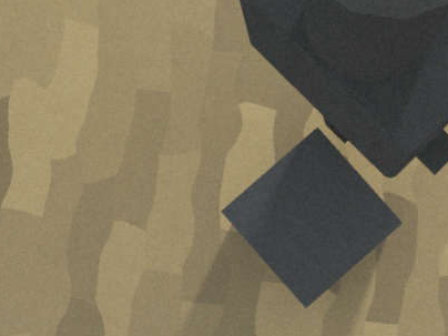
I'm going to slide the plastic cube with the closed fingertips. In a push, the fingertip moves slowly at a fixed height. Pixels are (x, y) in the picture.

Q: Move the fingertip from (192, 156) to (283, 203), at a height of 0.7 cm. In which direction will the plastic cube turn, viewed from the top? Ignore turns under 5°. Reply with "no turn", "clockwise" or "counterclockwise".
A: no turn

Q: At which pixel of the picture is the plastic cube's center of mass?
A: (311, 221)
